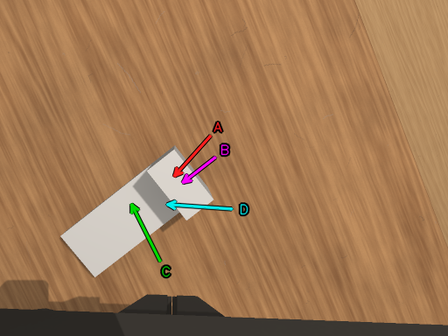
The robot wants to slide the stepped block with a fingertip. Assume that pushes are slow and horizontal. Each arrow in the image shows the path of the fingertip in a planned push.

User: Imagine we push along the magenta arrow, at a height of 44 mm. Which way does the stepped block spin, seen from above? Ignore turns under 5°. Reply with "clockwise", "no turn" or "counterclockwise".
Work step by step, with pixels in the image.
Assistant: The push goes from (215, 157) to (183, 182).
In the image, it goes mostly left.
The center of mass is at (151, 200). Projected to the push's height, it's at (148, 208).
The push's line passes through the center of mass.
Pushing left, through the center of mass, slides it with almost no turn.
Answer: no turn
